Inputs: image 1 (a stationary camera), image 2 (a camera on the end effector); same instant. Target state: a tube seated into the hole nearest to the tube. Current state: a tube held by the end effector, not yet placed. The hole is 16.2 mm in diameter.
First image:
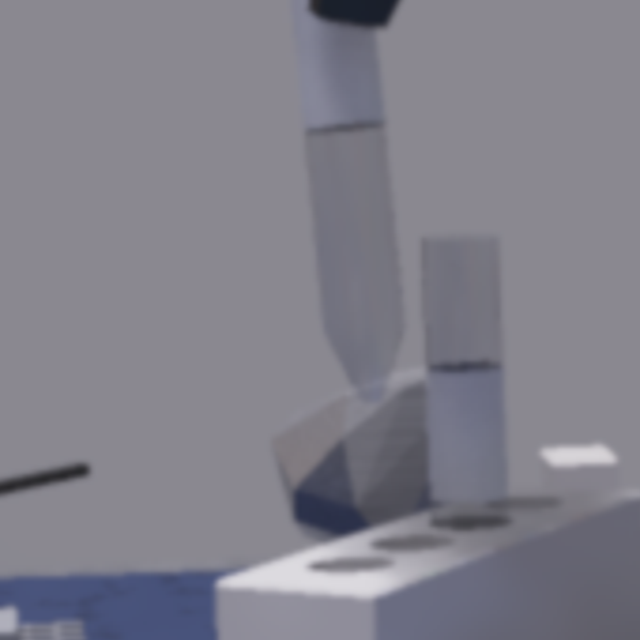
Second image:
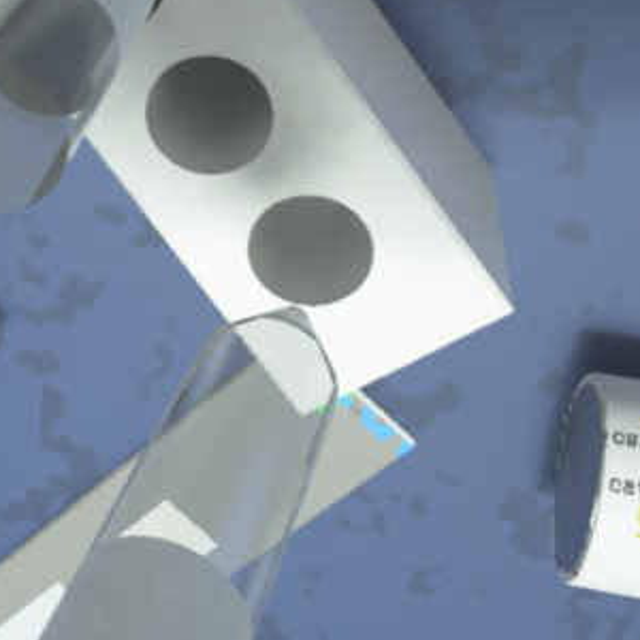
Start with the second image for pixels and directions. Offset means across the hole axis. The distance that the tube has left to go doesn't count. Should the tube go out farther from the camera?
Yes
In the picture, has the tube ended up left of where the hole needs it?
Yes
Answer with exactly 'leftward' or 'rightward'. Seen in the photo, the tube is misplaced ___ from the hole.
leftward
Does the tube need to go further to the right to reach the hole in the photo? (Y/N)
Y
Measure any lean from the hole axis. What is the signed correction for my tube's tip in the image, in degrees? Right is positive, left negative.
-9°
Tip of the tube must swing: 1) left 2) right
1
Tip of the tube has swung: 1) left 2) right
2
